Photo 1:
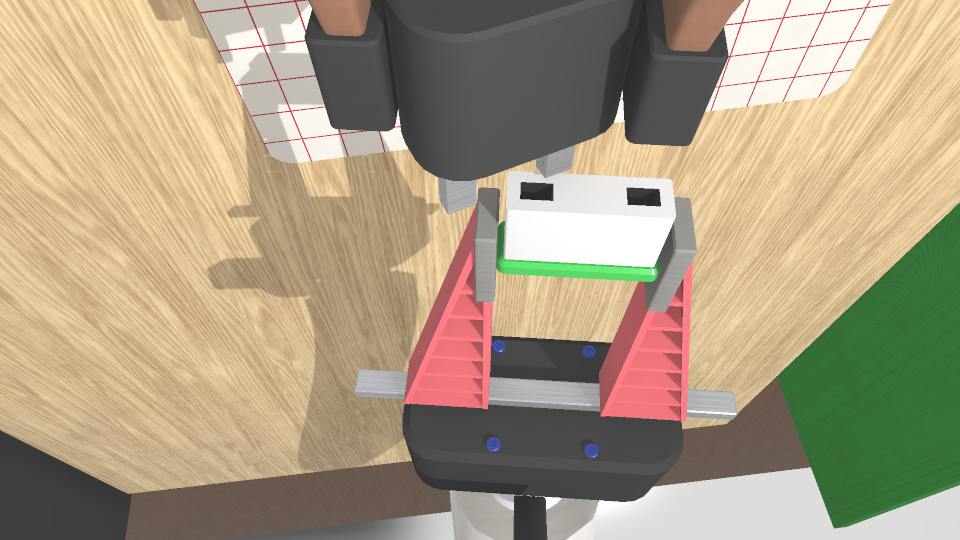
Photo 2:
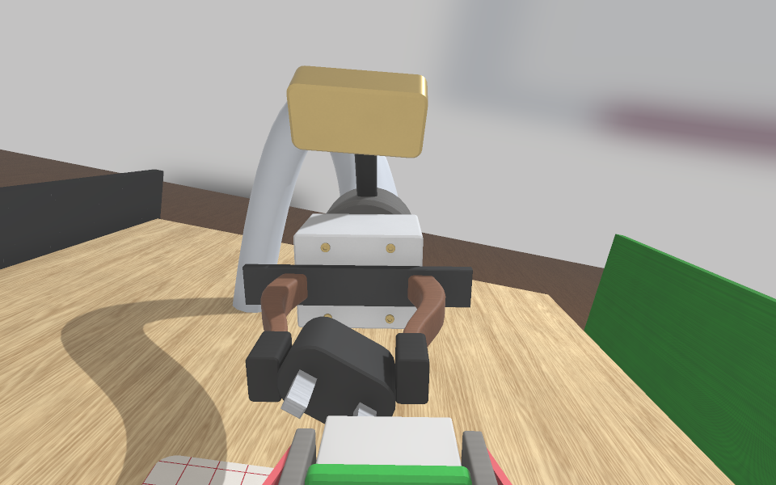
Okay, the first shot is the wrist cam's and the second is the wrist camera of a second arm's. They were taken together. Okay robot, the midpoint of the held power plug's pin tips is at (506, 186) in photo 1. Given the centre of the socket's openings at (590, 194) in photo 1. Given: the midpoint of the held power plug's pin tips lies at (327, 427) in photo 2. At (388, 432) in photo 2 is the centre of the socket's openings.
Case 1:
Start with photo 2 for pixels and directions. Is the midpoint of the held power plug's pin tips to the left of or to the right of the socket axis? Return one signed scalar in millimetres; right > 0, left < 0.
-17.2
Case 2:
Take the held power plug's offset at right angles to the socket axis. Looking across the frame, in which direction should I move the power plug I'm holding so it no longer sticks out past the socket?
To the right.
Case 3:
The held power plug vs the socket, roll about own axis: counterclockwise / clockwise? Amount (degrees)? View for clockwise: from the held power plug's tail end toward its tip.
counterclockwise, 29.9°
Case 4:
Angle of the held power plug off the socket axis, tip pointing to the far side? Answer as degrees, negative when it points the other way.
-3.4
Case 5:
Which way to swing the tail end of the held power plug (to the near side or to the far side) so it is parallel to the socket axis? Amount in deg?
near side, 3.4°
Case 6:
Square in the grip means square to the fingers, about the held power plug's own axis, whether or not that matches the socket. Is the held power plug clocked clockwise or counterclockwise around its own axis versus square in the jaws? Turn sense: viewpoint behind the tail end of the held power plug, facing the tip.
counterclockwise
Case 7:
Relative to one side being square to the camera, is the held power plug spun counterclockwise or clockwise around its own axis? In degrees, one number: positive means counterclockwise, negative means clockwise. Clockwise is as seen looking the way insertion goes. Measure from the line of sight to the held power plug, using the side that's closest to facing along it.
+16.5
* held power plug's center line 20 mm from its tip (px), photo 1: (510, 111)
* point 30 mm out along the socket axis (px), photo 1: (615, 83)
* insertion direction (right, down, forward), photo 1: [0.00, 0.52, 0.86]
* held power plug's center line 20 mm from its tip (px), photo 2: (336, 391)
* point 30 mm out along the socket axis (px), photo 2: (389, 375)
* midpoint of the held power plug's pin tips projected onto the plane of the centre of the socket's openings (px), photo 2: (326, 431)
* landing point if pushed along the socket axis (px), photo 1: (506, 190)
